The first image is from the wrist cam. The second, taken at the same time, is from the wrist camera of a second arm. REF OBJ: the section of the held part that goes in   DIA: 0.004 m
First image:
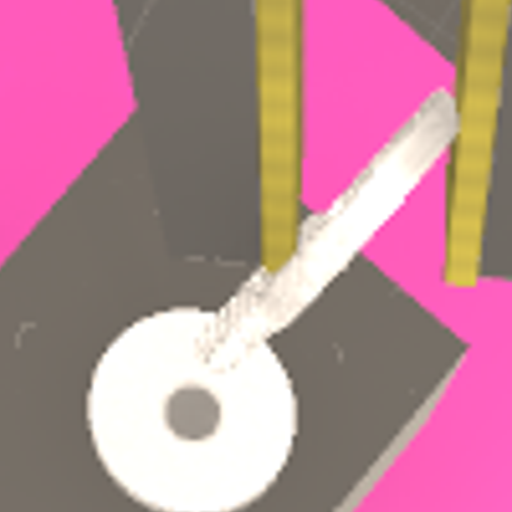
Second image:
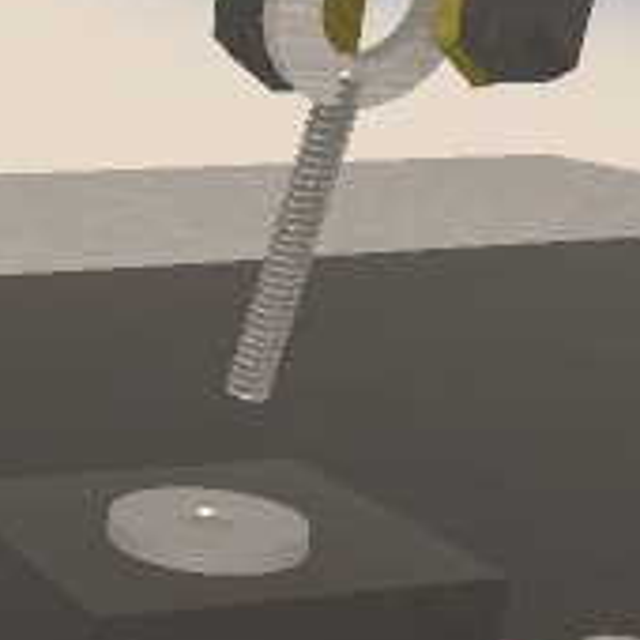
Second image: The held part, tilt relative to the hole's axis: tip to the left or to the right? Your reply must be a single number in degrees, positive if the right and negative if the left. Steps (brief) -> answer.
Tip at [246, 392]
30 mm back along its center line: [349, 60]
If it were straight, that would be at [286, 45]
The difference has a component of 63.8 px to the right
At about 12.48 px/mm, that's 63.8 / 12.48 = 5.1 mm
Its top leans asin(5.1 / 30) = 10° that way, so its tip points to the left
Answer: -10
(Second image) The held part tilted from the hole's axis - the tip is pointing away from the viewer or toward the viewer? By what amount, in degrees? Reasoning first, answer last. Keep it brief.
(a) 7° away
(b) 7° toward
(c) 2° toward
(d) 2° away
If it were straight, the held part would be seen about 76° from end-on
It's seen about 69° from end-on
Its top leans 76 - 69 = 7° toward the viewer, so its tip points away from the viewer
Answer: a
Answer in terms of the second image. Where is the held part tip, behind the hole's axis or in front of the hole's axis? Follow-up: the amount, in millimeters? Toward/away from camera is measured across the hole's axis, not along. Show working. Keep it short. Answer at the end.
The second image: tip at [246, 392], hole at [208, 518]
The first image: tip at [218, 349], hole at [193, 411]
Let g be the gap along the axis, d the offset away from the second image's camera, and s the offset to the right in the second image
s ≈ 2.1 mm
In the second image it looks 11.5 mm out along the axis: 0.95 g + 0.31 d = 11.5
In the first image it looks 5.2 mm out along the axis: 0.28 g + 0.85 d + 0.45 s = 5.2
Solving: g = 11.7 mm, d = 1.1 mm
Answer: behind, 1.1 mm
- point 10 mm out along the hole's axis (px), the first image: [198, 376]
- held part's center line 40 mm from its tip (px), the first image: [383, 186]
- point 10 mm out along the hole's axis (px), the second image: [220, 412]
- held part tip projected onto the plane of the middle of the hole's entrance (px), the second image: [232, 516]
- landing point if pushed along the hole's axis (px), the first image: [211, 392]
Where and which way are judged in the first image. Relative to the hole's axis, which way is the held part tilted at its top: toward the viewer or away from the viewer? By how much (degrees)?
toward, 1°
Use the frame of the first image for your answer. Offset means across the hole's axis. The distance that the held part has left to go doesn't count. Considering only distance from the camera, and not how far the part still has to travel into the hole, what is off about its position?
It is too far from the camera
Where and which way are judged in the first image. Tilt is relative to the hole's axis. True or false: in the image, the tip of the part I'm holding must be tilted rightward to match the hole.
True
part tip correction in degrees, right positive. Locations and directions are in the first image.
12
